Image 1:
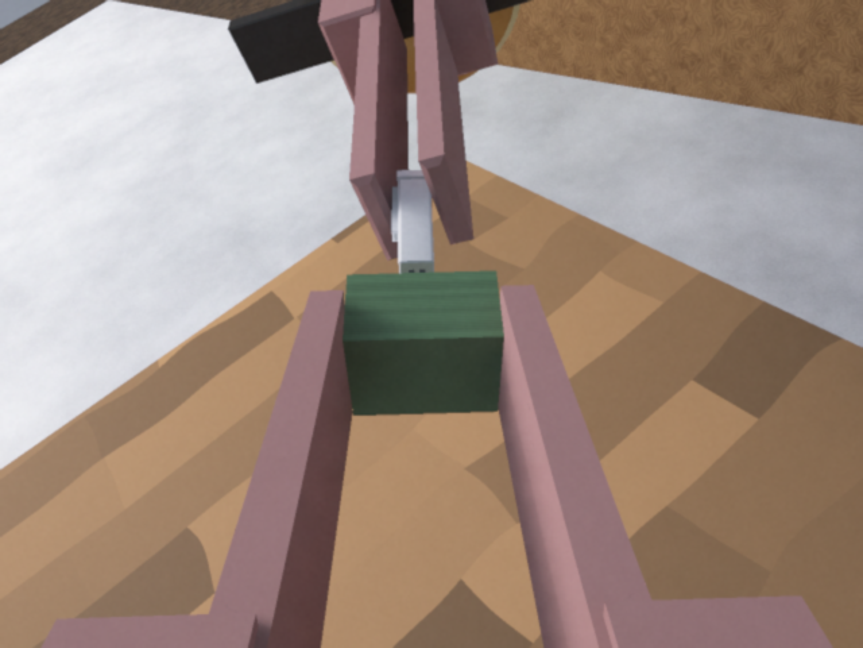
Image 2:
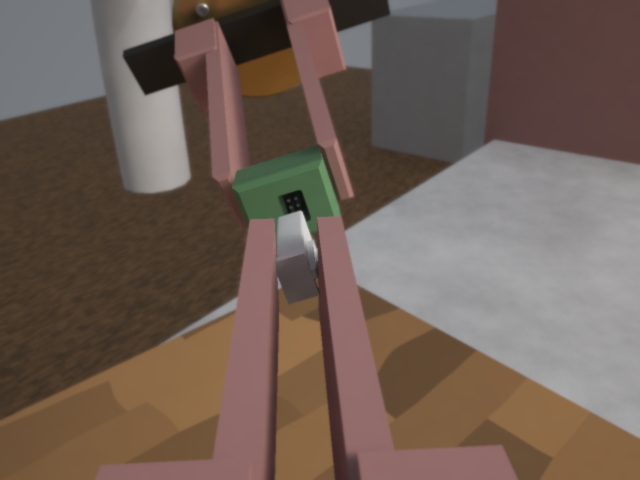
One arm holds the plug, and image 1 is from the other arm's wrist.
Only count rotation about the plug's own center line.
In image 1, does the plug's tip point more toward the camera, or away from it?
toward

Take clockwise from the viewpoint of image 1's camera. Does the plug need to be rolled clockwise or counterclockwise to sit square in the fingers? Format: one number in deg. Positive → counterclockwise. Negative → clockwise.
+16

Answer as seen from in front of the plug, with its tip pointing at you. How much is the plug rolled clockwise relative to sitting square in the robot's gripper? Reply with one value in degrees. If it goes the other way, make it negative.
+16
